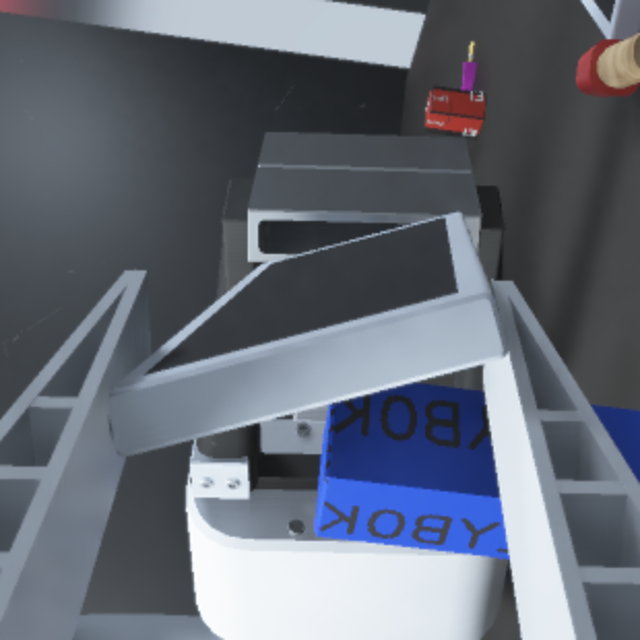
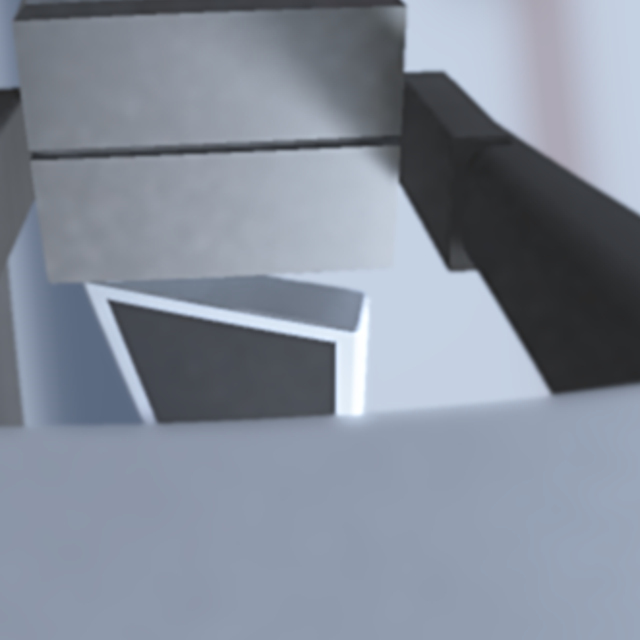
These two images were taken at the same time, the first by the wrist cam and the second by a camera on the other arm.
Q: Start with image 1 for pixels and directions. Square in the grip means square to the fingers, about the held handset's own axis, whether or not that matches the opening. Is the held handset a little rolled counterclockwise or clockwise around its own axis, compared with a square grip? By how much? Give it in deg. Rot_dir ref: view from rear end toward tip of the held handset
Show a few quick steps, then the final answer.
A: Across its tip, its midline runs from (264, 281) to (463, 228)
Square in the fingers, that would run from (261, 250) to (467, 258)
So it's rolled about 17° counterclockwise
Final answer: 17° counterclockwise
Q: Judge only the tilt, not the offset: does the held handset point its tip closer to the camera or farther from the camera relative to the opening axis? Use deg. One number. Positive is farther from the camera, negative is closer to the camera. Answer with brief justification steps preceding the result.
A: If it were straight, the held handset would be seen about 31° from end-on
It's seen about 8° from end-on
Its rear end leans 31 - 8 = 23° closer to the camera, so its tip points farther from the camera
Final answer: 23
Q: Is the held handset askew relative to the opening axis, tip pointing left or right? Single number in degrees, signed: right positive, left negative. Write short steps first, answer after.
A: Tip at (363, 254)
50 mm back along its center line: (346, 289)
If it were straight, that would be at (362, 394)
The difference has a component of 17.1 px left
At about 5.46 px/mm, that's 17.1 / 5.46 = 3.1 mm
Its rear end leans asin(3.1 / 50) = 4° that way, so its tip points right
Final answer: 4
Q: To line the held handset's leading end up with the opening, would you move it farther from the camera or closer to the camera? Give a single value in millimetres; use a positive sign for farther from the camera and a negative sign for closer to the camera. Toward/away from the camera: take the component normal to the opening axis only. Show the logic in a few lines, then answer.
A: Image 1: tip at (363, 254), opening at (364, 239)
Image 2: tip at (221, 285), opening at (219, 252)
Let g be the gap along the axis, d the offset away from image 1's camera, and s the offset to the right in image 1
s ≈ 0.0 mm
In image 1 it looks 3.5 mm out along the axis: 0.5 g + 0.87 d = 3.5
In image 2 it looks 5.6 mm out along the axis: 0.82 g + 0.57 d - 0.02 s = 5.6
Solving: g = 6.7 mm, d = 0.2 mm
Final answer: -0.2
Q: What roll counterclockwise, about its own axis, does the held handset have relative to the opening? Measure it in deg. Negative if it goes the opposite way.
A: 18
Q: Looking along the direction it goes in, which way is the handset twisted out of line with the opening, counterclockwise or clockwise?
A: It's twisted 18° counterclockwise out of line.
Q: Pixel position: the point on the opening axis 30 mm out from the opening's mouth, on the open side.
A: (363, 311)
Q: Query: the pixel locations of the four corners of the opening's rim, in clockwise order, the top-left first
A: (258, 219), (470, 225), (468, 259), (258, 253)
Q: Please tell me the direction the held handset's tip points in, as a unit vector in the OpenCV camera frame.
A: [0.06, 0.04, 1.00]
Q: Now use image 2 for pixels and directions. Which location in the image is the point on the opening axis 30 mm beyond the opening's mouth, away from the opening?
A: (226, 387)
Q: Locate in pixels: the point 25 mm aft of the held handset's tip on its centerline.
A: (234, 350)
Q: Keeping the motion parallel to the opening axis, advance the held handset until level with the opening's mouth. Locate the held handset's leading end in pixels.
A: (219, 253)
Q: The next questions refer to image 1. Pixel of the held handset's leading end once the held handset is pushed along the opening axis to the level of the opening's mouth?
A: (364, 240)
